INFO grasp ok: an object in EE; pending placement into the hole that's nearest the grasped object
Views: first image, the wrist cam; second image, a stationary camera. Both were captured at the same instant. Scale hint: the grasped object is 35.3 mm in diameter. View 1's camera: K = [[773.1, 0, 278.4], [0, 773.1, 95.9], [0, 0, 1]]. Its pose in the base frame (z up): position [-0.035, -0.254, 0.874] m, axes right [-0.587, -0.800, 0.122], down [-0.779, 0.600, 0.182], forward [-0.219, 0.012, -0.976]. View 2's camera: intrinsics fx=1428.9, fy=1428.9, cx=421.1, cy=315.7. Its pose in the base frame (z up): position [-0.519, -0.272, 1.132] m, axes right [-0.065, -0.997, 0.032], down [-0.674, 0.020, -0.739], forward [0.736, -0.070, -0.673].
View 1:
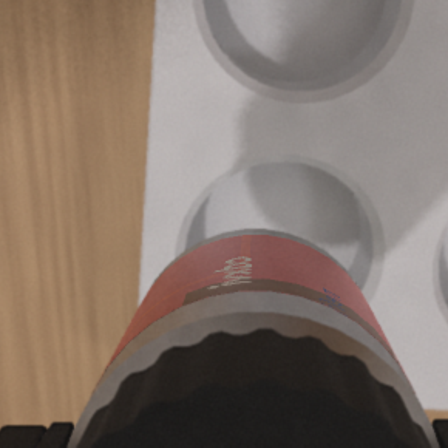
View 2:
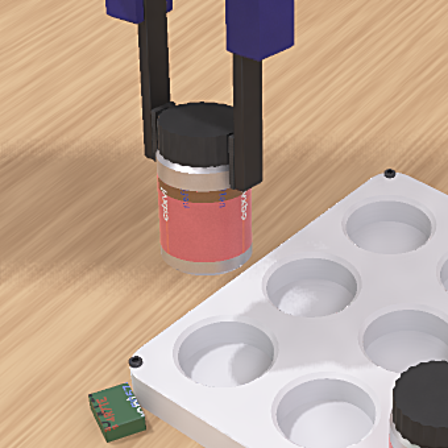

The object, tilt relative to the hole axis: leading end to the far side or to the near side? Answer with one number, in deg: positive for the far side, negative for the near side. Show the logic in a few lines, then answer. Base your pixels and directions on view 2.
If it were straight, the object would be seen about 50° from end-on
It's seen about 61° from end-on
Its back end leans 61 - 50 = 11° to the far side, so its leading end points to the near side
So: -11

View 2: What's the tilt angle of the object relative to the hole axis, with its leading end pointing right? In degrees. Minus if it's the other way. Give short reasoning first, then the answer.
Leading end at (206, 256)
50 mm back along its center line: (203, 138)
If it were straight, that would be at (197, 151)
The difference has a component of 6.8 px right
At about 2.72 px/mm, that's 6.8 / 2.72 = 2.5 mm
Its back end leans asin(2.5 / 50) = 3° that way, so its leading end points left
So: -3

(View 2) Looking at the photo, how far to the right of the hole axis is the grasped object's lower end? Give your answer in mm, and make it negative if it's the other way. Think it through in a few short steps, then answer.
Leading end at (206, 256), hole at (225, 350)
Gap along the axis ≈ 42.6 mm
Pushed straight in, it lands at (214, 335)
Its miss has a component of 10.6 px left
Scale that way ≈ 2.47 px/mm
Offset = 10.6 / 2.47 = 4.3 mm
So: -4.3

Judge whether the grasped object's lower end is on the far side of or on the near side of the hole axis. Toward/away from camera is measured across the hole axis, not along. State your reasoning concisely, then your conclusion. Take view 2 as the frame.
View 2: leading end at (206, 256), hole at (225, 350)
View 1: leading end at (254, 346), hole at (281, 257)
Let g be the gap along the axis, d the offset away from view 2's camera, and s the offset to the right in view 2
s ≈ -4.3 mm
In view 2 it looks 37.3 mm out along the axis: 0.73 g + 0.69 d = 37.3
In view 1 it looks 10.8 mm out along the axis: 0.4 g - 0.83 d - 0.39 s = 10.8
Solving: g = 42.2 mm, d = 9.4 mm
So: Far side
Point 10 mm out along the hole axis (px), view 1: (288, 277)
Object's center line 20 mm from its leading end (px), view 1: (254, 400)
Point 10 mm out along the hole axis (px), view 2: (224, 332)
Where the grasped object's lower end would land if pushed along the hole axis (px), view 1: (235, 240)

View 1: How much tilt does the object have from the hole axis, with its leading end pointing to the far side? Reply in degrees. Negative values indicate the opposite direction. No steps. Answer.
+11

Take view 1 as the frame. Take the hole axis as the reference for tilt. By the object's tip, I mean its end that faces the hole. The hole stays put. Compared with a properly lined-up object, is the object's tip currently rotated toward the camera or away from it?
The tip is rotated 11° away from the camera.
